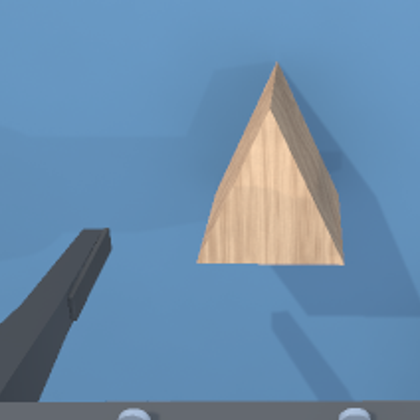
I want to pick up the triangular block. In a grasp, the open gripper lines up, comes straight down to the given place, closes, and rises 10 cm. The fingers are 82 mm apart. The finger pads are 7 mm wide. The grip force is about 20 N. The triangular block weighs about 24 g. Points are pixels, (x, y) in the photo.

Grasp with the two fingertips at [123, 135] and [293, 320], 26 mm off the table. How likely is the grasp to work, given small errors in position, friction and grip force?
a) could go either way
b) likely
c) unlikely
a
